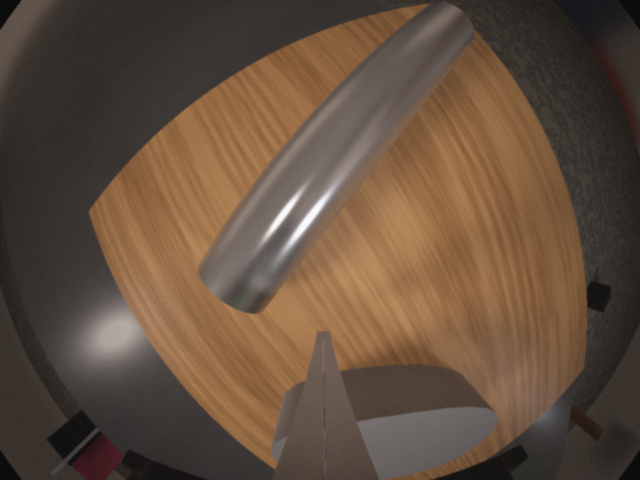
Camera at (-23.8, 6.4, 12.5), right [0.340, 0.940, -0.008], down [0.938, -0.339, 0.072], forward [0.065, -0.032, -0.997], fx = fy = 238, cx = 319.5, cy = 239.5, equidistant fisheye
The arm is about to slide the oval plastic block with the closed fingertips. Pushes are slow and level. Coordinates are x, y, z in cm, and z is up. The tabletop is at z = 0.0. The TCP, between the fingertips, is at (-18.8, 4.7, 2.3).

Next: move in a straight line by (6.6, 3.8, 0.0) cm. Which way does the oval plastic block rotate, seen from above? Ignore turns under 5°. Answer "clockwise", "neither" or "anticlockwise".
clockwise

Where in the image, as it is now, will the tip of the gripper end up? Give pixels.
(422, 400)

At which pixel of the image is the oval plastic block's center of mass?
(390, 425)

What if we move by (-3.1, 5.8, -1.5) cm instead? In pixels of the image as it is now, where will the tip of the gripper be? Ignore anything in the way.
(409, 230)
